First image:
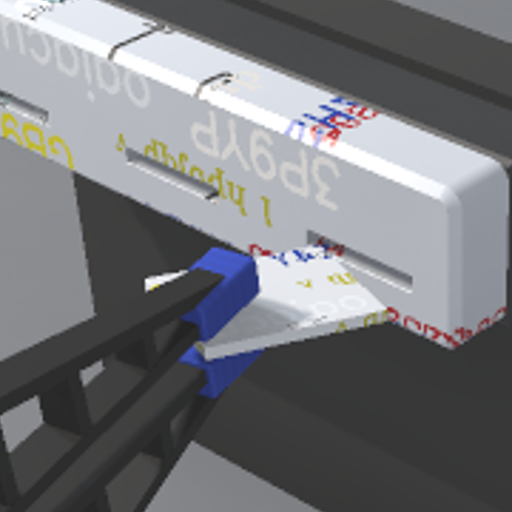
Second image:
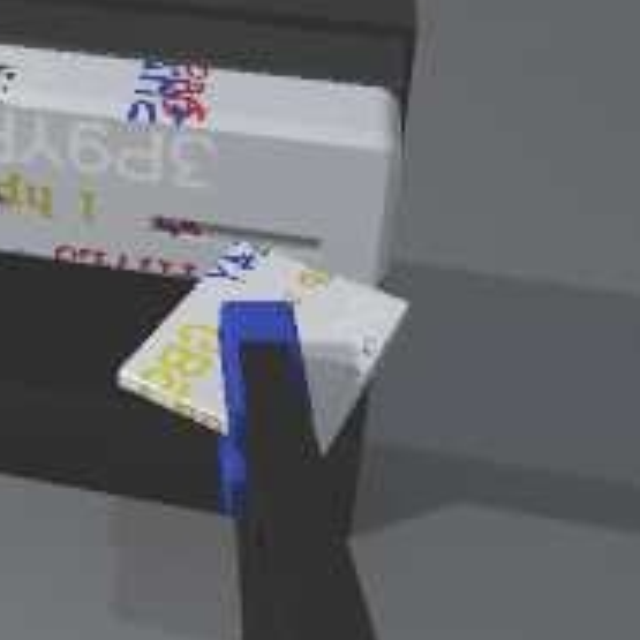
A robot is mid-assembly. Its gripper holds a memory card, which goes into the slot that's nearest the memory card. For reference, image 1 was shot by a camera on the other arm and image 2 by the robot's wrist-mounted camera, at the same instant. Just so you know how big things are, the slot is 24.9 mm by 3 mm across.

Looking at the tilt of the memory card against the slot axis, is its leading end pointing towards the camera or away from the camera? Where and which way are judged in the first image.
towards
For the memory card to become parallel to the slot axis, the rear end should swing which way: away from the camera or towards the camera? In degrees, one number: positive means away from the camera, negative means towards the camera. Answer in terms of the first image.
-12
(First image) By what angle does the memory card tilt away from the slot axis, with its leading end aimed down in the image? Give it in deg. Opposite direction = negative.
17
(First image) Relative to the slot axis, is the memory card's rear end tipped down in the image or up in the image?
up
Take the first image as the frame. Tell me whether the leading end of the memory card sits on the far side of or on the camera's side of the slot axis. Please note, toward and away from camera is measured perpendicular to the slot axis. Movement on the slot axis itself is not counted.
camera's side
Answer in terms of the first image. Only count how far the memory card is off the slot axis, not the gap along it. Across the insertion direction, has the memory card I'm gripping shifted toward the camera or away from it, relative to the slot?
It has shifted toward the camera.
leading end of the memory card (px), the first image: (353, 282)
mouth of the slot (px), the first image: (358, 260)
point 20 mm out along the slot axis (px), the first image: (278, 306)
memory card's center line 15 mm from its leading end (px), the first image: (271, 298)
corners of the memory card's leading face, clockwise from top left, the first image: (321, 245), (388, 309), (387, 321), (321, 256)
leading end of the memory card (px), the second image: (320, 275)
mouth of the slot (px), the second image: (235, 236)
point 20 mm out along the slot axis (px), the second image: (218, 331)
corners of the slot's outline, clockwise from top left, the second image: (152, 216), (320, 240), (319, 256), (152, 232)
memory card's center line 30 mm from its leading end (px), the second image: (219, 410)
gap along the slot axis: 14.5 mm
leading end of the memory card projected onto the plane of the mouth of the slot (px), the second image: (325, 209)
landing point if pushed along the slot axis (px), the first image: (411, 248)
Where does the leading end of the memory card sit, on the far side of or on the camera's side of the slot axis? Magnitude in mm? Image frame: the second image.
camera's side, 7.5 mm
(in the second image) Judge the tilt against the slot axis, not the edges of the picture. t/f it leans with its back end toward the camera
true
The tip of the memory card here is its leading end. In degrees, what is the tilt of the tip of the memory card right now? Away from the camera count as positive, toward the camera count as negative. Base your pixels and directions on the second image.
+5°
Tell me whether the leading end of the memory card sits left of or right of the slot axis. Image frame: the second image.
right
